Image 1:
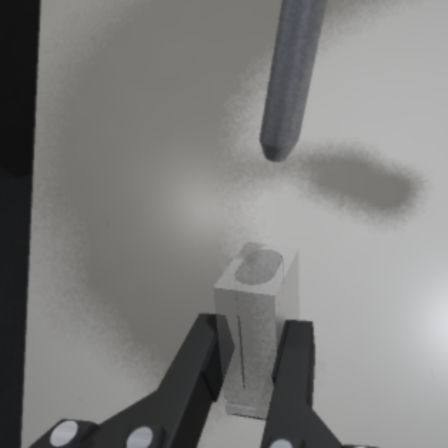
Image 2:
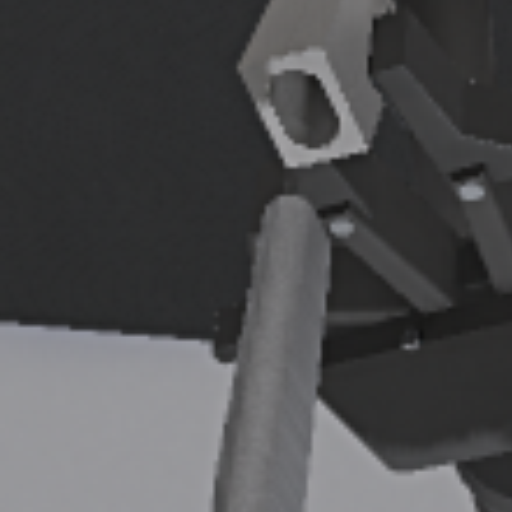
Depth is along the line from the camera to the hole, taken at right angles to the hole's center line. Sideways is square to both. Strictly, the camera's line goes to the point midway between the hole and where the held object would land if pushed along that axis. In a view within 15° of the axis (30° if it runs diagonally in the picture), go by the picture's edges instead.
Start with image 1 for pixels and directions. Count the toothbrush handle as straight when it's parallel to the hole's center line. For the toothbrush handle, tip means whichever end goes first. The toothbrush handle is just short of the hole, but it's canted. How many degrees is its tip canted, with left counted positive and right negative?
+11°

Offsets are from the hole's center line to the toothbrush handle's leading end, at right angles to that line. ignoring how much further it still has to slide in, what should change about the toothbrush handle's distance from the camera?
make it farther

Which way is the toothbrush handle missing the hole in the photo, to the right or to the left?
It's missing it to the right.

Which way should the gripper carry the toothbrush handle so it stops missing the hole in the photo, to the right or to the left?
It should carry it to the left.

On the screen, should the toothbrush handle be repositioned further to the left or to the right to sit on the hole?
It should be repositioned further to the left.
